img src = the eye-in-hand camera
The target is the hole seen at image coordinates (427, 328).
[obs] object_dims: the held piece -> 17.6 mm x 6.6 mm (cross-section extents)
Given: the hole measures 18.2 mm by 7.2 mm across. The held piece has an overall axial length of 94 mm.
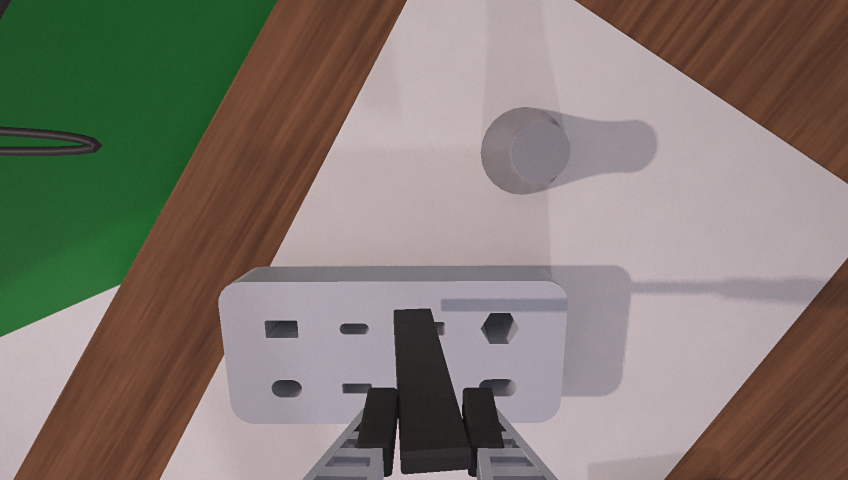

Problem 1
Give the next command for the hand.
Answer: Swing the held piece's rear end 6° to the left, pivoting on its leading end. Move the held piece 0.7 cm to the right and 1.2 cm away from the viewer. Then slide it straight in.
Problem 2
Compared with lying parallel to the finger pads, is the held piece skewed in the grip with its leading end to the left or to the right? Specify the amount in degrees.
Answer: left, 6°
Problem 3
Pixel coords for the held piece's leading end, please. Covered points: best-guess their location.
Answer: (412, 315)
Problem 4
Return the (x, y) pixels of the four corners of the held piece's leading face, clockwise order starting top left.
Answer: (393, 309), (431, 308), (431, 321), (393, 322)
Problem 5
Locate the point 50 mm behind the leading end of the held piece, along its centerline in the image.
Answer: (421, 370)
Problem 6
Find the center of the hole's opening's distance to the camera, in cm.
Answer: 21.6 cm
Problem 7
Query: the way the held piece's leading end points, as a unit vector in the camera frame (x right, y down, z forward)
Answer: [-0.10, -0.22, 0.97]
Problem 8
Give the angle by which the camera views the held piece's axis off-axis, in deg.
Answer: 23°
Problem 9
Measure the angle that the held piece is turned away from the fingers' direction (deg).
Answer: 9°
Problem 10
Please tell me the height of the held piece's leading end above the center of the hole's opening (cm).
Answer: 1.4 cm
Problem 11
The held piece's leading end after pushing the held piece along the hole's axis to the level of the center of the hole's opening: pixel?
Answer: (413, 305)
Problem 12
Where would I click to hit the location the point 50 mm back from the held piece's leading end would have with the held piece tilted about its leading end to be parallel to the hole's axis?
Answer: (406, 370)
